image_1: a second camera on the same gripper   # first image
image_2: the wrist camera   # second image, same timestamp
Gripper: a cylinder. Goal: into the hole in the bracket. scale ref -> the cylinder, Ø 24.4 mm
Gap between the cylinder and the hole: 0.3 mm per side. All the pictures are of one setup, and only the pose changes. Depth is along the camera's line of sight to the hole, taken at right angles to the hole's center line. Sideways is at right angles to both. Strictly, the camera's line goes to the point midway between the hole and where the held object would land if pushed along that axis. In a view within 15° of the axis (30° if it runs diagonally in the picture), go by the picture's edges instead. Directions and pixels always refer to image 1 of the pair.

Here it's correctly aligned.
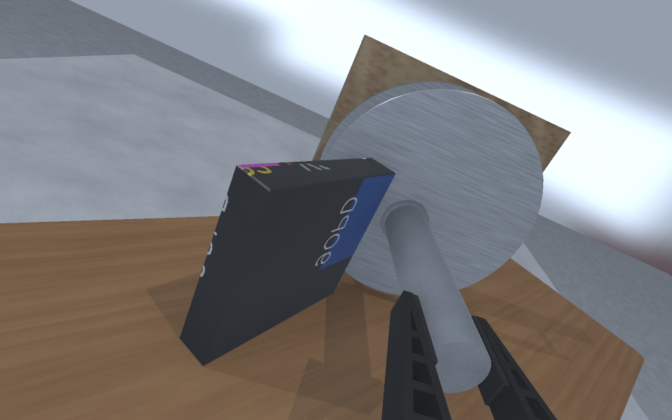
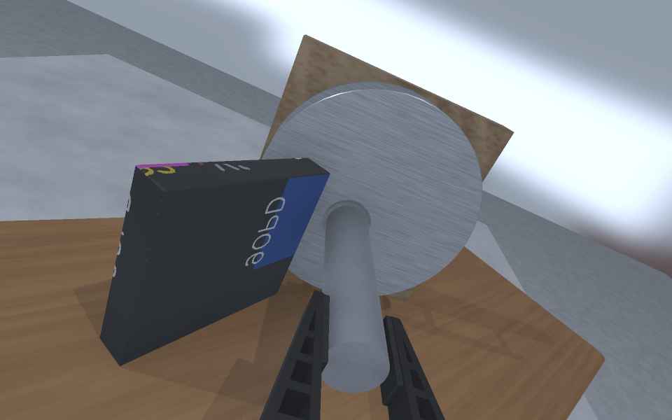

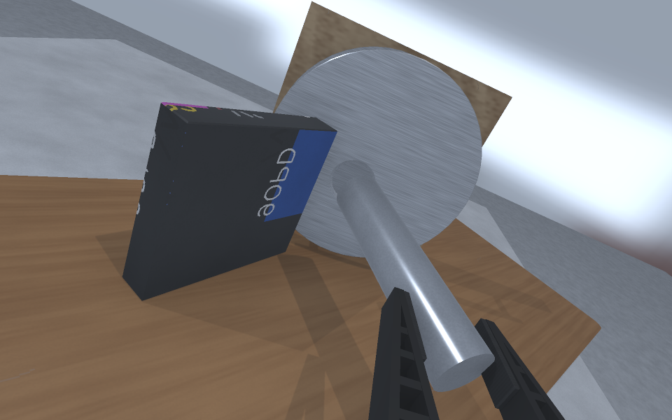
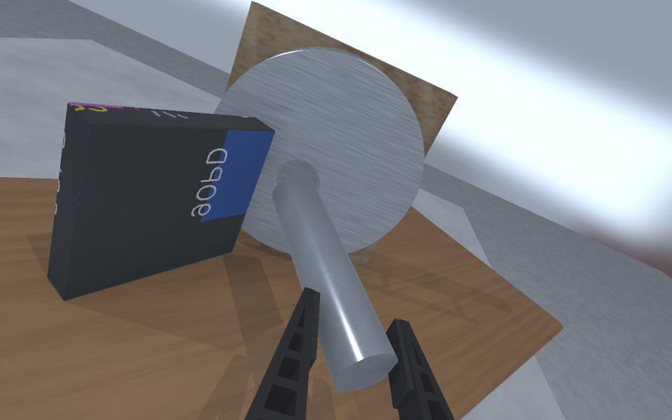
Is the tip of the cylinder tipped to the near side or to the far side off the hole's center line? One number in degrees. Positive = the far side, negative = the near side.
-19

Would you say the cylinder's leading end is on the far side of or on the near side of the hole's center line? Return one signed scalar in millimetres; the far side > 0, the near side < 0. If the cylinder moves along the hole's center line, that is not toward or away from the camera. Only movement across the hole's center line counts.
-4.9

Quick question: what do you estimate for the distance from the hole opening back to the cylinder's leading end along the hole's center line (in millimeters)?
30.0

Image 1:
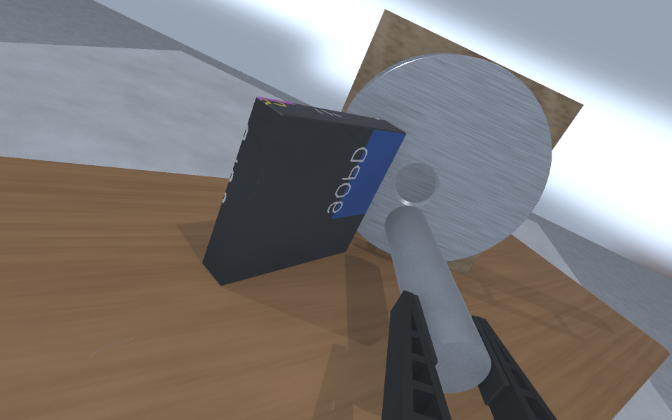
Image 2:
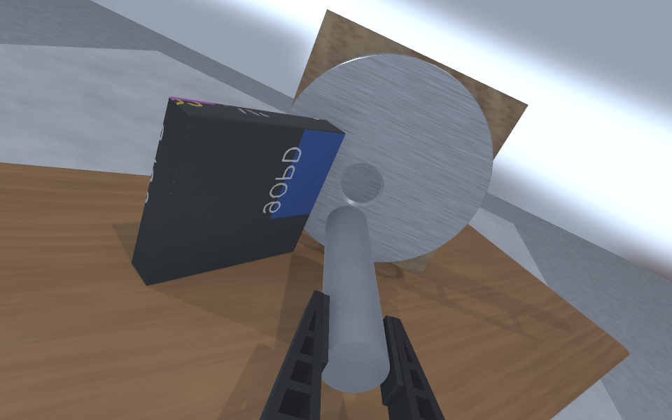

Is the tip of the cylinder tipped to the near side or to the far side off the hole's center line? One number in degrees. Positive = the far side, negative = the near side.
-4

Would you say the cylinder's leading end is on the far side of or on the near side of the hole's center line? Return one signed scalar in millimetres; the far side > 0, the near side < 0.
+13.2

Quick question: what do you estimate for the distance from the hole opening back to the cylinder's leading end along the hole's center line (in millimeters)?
24.6

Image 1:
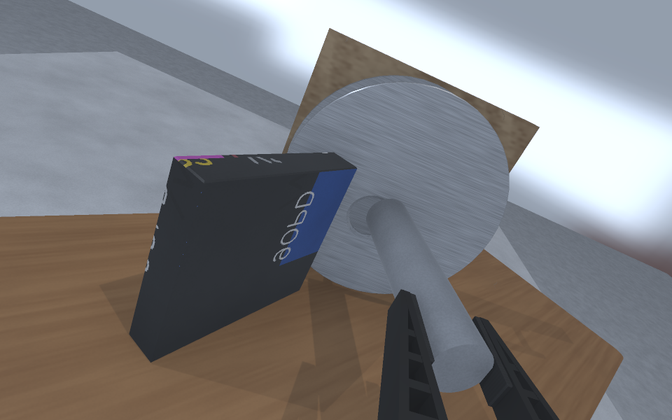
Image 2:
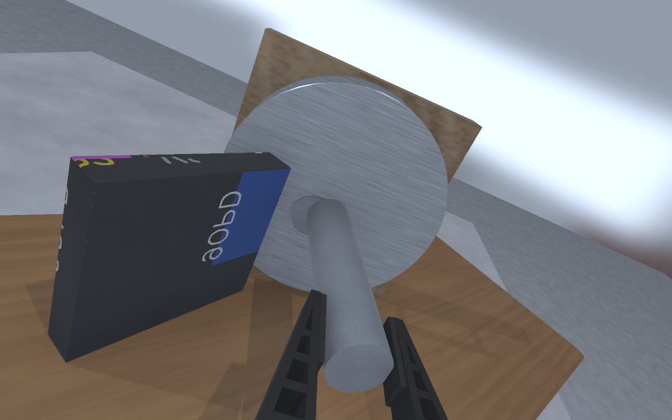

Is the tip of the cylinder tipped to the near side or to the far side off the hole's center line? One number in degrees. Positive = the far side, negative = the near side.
-5

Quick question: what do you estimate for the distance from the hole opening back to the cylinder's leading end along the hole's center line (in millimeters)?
2.1

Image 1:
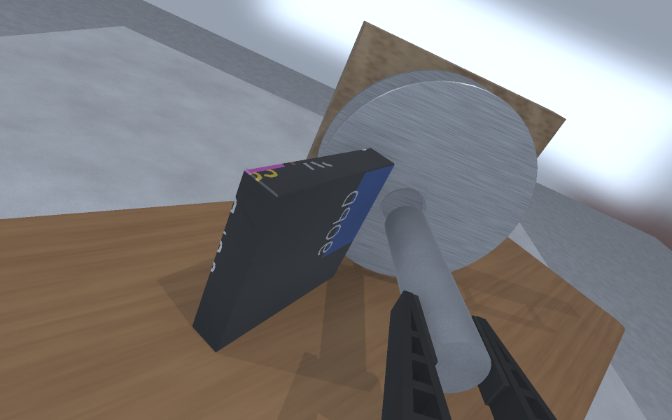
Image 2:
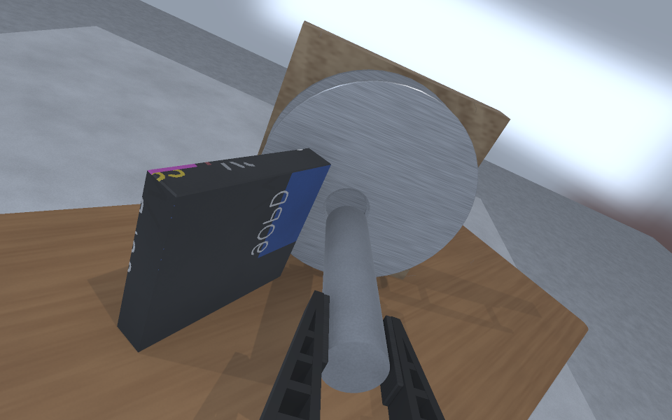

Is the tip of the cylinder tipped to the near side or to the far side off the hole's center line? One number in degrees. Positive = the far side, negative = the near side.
+5

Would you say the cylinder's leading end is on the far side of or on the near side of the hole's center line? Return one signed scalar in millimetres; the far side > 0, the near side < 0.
+2.3

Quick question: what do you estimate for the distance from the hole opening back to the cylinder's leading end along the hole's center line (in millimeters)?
13.4

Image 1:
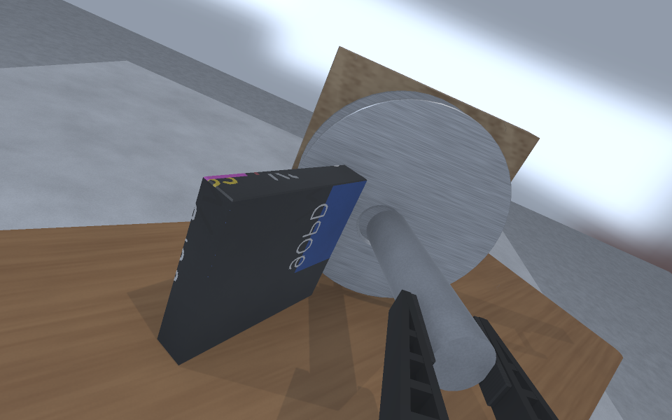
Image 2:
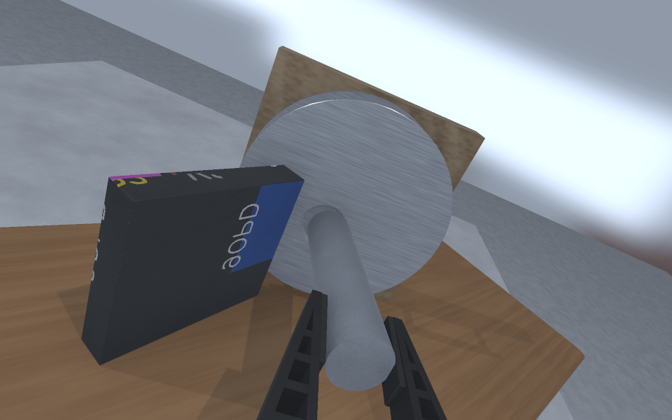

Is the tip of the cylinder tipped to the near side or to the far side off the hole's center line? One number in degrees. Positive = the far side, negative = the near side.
+1

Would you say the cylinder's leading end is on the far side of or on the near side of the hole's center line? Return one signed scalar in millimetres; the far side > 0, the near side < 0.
-2.5

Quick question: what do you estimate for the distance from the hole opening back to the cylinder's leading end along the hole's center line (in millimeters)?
10.1
